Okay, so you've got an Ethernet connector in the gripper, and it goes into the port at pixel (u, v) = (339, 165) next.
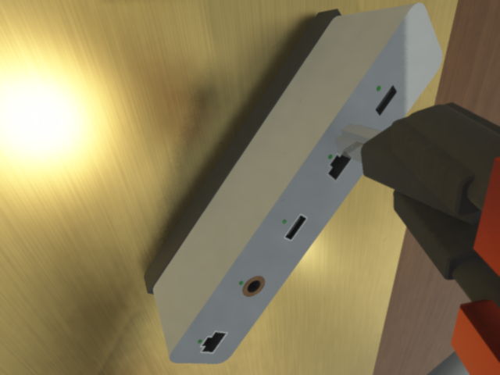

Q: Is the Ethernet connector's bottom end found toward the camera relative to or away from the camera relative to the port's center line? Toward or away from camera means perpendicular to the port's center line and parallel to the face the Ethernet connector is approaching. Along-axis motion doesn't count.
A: Toward

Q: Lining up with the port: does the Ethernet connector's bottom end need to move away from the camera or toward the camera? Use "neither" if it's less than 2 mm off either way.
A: Away

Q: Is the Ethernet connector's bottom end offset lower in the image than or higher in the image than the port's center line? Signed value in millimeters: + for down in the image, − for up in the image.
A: -11.2

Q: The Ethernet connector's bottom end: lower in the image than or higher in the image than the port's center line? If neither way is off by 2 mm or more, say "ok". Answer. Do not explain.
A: Higher

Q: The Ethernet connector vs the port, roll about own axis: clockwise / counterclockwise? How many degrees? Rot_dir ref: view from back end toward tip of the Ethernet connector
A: Clockwise, 29°

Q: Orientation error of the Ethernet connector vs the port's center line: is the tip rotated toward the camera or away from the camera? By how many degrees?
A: 0°

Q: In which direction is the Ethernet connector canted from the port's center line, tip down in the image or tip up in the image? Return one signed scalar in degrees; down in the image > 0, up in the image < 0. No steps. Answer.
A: 0
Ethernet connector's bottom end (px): (347,138)
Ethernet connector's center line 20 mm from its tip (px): (392,153)
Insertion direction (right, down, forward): [-0.45, -0.39, 0.80]
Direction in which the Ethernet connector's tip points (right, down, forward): [-0.45, -0.40, 0.80]
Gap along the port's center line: 6.2 mm
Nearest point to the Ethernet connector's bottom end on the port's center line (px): (350,170)
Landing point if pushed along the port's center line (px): (336,135)
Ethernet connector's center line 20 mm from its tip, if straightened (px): (392,153)
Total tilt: 0°
